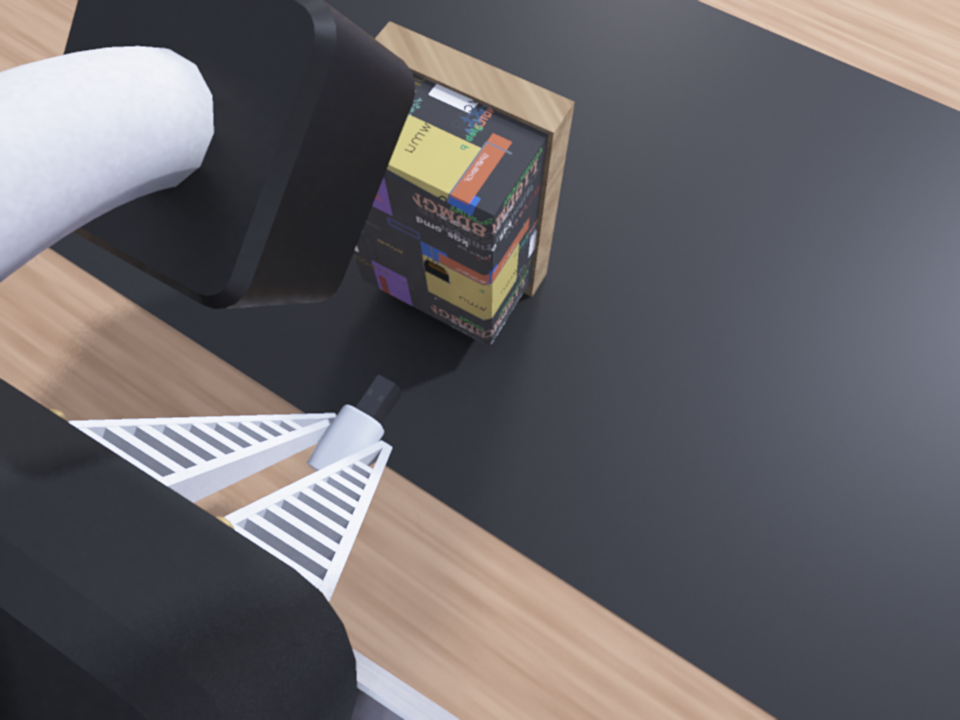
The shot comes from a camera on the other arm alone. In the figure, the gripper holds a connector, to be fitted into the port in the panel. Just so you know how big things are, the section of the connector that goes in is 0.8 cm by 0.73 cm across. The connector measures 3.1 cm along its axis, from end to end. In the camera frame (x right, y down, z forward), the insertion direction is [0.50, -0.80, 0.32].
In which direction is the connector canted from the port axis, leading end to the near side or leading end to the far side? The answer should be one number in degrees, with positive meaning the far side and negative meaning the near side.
0

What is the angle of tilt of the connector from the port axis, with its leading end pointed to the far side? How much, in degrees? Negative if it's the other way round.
0

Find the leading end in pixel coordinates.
[388, 383]

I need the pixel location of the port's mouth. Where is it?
[436, 270]

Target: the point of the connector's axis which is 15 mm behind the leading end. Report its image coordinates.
[359, 427]

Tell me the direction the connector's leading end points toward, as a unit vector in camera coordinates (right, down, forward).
[0.50, -0.80, 0.33]

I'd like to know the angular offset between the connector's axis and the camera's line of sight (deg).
77

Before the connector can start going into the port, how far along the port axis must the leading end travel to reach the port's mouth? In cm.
3.72 cm

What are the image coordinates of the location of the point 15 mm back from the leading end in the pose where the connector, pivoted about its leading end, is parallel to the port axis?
[359, 427]

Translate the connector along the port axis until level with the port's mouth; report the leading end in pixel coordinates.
[456, 282]
